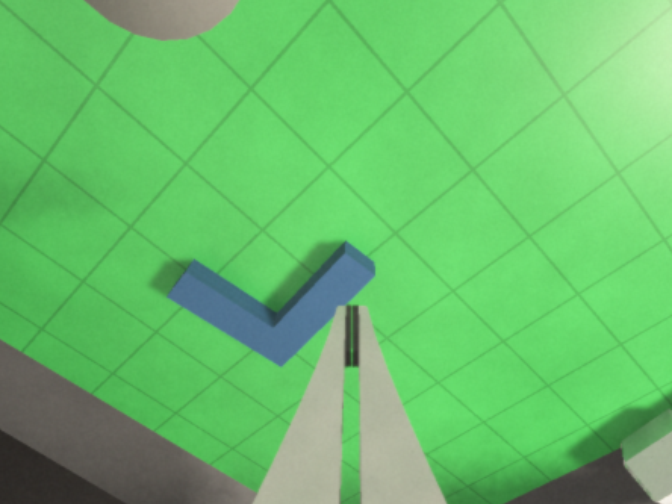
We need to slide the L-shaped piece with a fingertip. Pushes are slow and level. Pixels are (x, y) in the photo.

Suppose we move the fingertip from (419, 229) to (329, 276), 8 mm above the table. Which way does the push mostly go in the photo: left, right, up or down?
left

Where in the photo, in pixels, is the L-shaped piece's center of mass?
(276, 306)

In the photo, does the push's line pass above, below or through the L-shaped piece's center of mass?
Through it

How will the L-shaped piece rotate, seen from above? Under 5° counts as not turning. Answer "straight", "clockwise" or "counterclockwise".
straight
